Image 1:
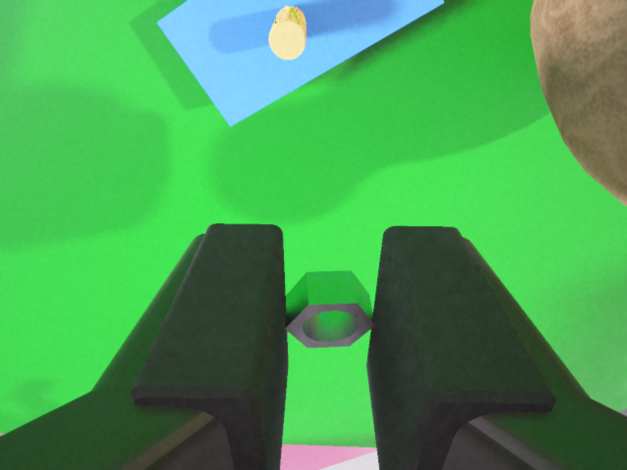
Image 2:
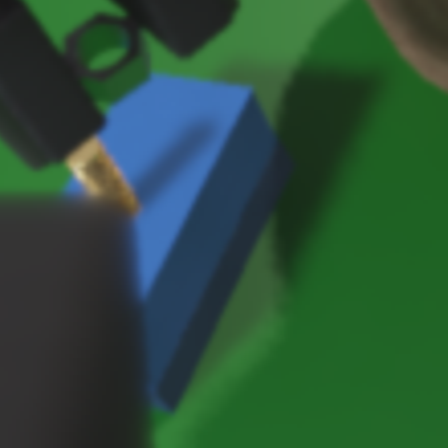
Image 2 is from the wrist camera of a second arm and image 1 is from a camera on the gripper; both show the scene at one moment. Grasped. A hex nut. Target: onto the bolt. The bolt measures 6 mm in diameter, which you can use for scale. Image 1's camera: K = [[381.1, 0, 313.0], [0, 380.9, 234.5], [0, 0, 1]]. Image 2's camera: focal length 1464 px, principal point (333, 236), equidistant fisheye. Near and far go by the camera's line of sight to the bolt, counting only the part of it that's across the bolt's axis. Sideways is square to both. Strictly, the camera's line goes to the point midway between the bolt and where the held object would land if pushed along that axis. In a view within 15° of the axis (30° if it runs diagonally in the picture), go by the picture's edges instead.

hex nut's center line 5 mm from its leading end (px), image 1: (330, 326)
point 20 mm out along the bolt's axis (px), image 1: (280, 74)

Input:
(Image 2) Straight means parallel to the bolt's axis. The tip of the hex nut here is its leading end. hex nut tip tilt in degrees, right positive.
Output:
-3.7

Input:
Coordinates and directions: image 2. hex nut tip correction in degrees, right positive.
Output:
3.7
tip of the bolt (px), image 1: (287, 40)
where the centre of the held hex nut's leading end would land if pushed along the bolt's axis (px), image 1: (319, 178)
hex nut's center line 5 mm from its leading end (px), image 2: (101, 46)
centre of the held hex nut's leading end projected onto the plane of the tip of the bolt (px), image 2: (199, 215)

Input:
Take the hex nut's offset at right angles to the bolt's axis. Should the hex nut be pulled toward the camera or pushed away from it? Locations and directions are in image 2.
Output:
pushed

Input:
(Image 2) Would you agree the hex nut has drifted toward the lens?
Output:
Yes
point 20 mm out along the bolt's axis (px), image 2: (25, 63)
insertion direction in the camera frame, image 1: [-0.02, -0.60, 0.80]
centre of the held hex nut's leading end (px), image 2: (113, 71)

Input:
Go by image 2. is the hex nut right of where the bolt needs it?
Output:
yes

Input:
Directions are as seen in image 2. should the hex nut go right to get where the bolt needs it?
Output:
no
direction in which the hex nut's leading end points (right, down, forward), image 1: [-0.06, -0.70, 0.71]
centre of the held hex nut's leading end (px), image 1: (326, 293)
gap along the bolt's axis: 31 mm

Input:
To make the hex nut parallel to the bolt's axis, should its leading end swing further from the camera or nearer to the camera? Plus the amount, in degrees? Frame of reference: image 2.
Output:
nearer, 6.6°

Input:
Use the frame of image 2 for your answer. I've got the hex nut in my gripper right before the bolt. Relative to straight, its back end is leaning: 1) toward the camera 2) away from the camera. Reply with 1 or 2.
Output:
1
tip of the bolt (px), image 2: (81, 149)
